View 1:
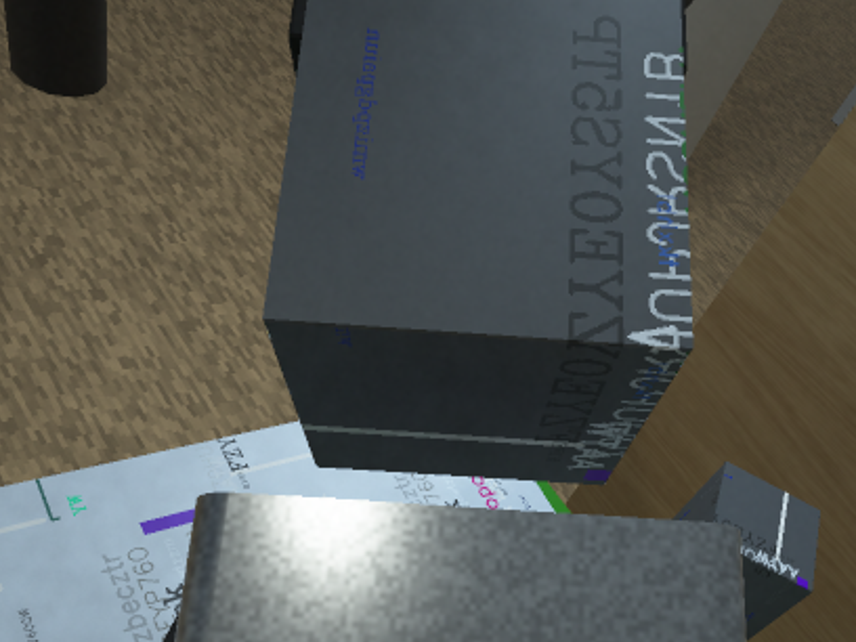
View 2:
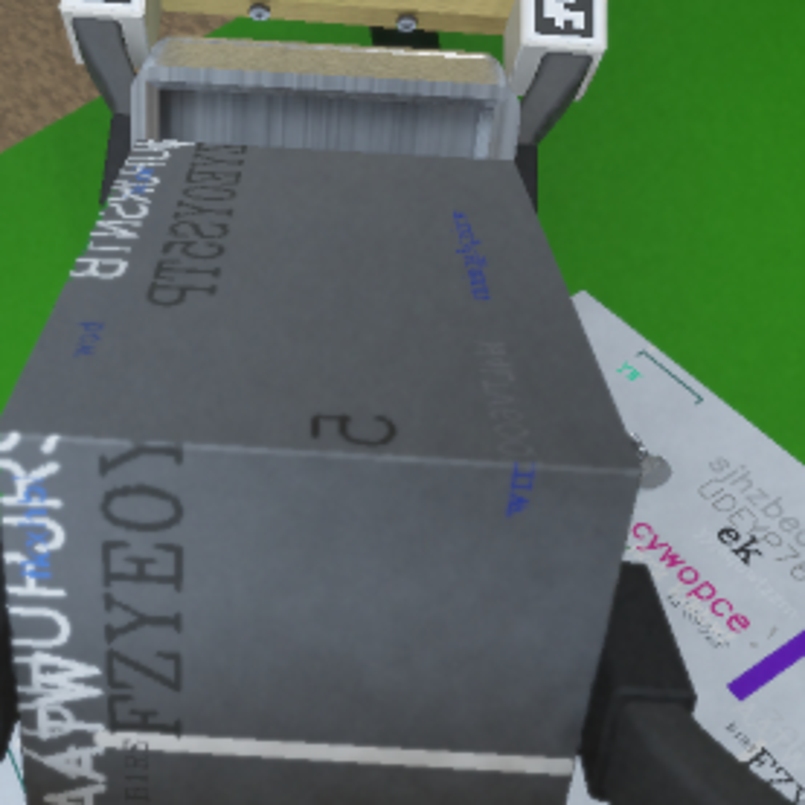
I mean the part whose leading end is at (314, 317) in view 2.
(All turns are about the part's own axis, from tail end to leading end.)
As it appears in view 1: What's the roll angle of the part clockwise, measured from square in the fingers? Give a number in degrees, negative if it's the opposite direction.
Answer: 0
